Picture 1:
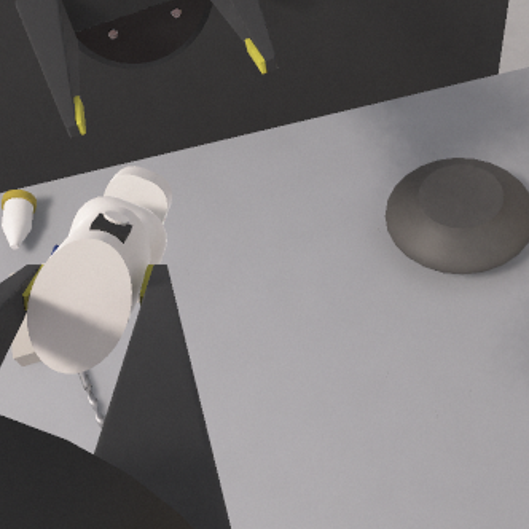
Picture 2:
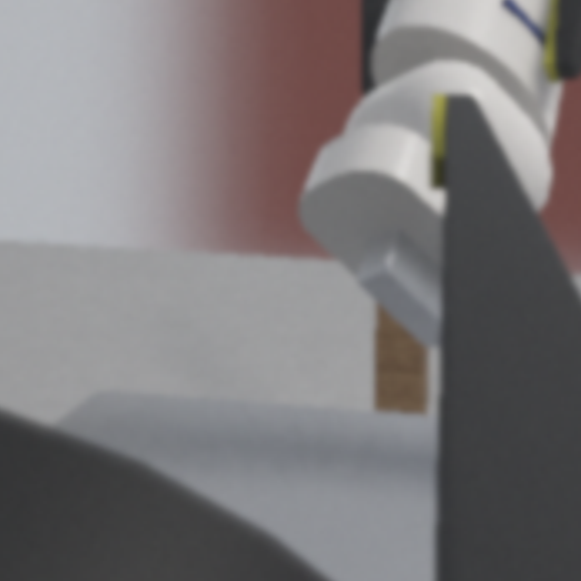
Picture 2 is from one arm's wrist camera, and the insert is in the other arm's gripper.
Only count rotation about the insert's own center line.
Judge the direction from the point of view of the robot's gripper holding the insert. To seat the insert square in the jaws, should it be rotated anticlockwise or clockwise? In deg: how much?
anticlockwise, 21.1°
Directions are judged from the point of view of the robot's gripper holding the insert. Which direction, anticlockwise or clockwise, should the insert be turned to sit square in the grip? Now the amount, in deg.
anticlockwise, 21.1°
